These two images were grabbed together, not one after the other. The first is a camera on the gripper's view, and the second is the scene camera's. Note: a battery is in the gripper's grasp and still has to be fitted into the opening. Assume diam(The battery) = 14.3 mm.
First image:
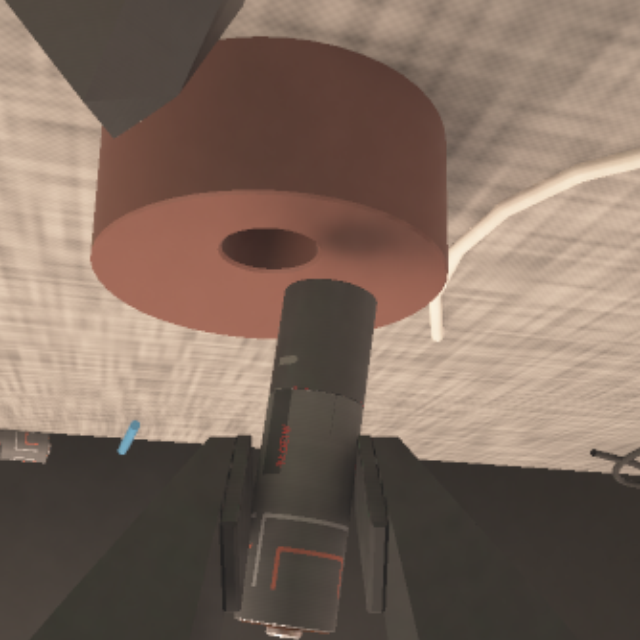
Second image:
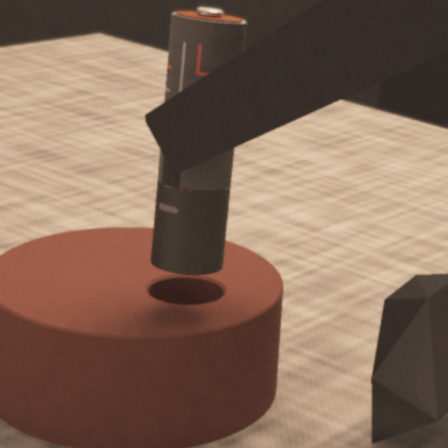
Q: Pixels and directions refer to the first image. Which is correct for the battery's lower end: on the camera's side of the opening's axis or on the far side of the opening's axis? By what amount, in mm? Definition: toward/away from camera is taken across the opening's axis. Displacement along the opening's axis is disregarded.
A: 5.6 mm to the camera's side
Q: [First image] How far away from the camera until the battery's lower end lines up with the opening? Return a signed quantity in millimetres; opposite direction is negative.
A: 5.6
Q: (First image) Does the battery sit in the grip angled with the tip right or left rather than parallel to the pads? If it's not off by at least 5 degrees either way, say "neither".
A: Right
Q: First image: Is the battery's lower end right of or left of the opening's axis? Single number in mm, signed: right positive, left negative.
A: 9.9
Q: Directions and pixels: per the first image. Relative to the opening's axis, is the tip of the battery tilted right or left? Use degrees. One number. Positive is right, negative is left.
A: 7
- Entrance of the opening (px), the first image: (269, 252)
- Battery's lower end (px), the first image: (331, 296)
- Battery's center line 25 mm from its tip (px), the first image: (308, 454)
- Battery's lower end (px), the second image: (186, 266)
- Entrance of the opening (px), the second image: (186, 289)
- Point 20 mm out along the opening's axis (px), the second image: (189, 199)
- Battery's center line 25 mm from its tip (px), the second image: (197, 143)
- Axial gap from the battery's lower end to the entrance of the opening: 9.7 mm
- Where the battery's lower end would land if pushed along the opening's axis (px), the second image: (184, 310)
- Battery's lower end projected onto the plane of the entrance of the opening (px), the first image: (332, 238)
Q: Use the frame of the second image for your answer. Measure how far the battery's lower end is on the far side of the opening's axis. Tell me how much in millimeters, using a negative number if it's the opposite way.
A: -11.4
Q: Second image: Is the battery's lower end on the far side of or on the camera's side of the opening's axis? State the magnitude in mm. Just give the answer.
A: 11.4 mm to the camera's side
